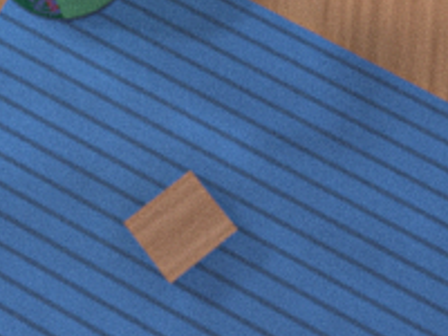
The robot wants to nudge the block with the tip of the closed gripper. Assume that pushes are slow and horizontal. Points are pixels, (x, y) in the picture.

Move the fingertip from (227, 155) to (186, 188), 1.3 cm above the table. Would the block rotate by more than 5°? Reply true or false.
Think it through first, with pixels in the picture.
In the picture, it goes mostly left.
The center of mass is at (180, 227).
The push's line passes above the center of mass.
Pushing left, above the center of mass, turns it counterclockwise.
Answer: true
